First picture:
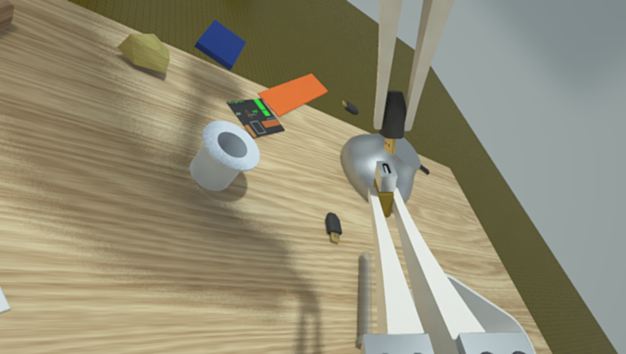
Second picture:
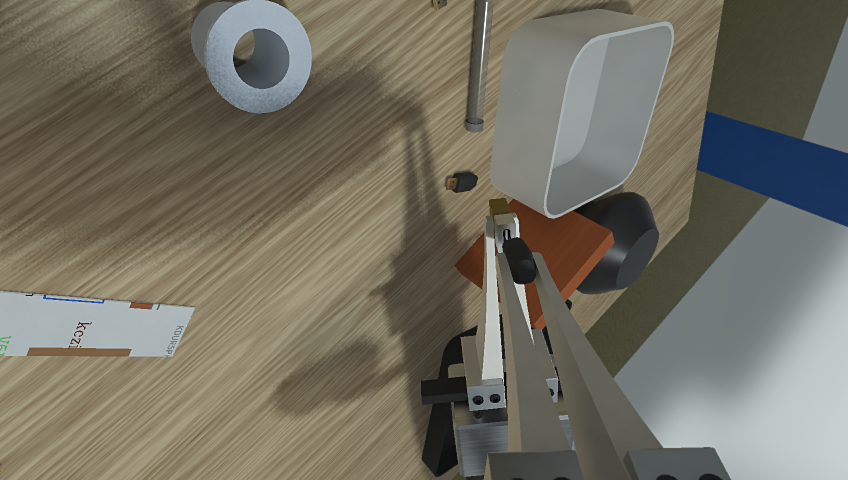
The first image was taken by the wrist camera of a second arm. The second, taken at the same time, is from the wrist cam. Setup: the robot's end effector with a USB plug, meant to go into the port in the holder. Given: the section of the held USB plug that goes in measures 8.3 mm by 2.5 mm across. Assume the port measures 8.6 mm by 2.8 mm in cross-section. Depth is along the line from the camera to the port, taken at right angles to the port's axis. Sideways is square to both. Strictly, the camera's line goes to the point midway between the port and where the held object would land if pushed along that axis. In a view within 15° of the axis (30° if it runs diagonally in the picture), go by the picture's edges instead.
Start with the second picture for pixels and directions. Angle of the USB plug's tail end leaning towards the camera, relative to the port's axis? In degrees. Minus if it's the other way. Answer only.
14.1
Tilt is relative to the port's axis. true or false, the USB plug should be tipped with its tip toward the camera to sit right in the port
true
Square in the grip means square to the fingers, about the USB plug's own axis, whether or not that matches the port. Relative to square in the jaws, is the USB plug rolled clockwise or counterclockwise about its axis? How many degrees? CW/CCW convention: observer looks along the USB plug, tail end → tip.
counterclockwise, 14.2°
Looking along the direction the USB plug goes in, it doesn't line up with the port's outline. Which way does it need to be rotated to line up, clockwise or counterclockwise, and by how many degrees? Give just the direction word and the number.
clockwise 7.5
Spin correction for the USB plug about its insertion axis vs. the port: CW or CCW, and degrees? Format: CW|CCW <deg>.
CW 7.5
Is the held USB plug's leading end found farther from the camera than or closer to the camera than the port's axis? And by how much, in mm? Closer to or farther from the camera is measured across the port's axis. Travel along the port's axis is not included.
closer, 0.3 mm
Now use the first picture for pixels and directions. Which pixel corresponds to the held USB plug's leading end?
(389, 151)
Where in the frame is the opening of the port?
(386, 168)
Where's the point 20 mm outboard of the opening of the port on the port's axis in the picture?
(392, 127)
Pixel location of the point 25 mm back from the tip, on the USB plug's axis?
(394, 92)
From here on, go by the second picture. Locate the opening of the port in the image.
(507, 238)
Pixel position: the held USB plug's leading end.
(511, 248)
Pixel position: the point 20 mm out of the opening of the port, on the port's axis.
(516, 267)
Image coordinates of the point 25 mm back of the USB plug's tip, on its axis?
(525, 271)
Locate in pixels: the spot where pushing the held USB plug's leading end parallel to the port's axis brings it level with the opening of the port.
(507, 237)
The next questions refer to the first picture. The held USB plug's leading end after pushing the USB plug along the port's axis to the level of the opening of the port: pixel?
(387, 167)
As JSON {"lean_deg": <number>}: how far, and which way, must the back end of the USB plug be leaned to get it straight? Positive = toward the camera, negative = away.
{"lean_deg": 14.2}
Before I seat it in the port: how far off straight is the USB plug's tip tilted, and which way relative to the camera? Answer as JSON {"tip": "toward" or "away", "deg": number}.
{"tip": "toward", "deg": 14.2}
